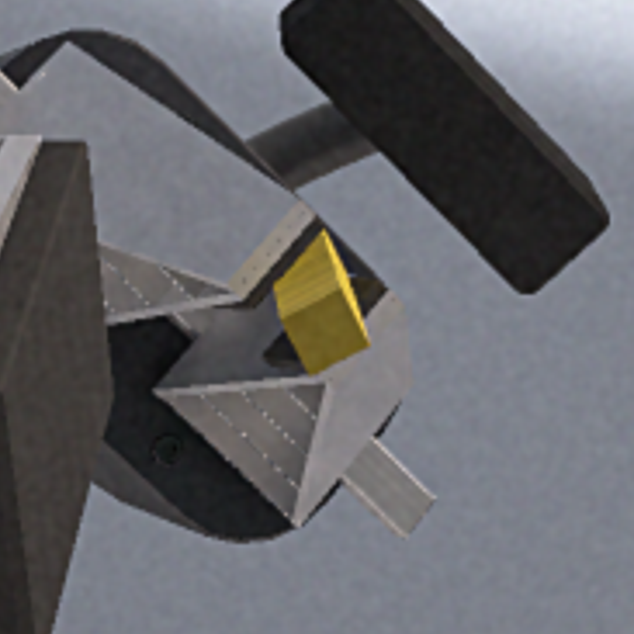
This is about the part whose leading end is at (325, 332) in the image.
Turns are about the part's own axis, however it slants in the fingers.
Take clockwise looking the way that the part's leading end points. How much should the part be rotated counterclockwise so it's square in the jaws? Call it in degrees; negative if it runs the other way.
-17.1

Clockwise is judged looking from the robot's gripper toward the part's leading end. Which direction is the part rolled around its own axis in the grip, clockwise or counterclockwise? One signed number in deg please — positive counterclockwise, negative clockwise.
+17.1

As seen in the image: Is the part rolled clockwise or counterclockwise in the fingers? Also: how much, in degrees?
Clockwise, 17.1°
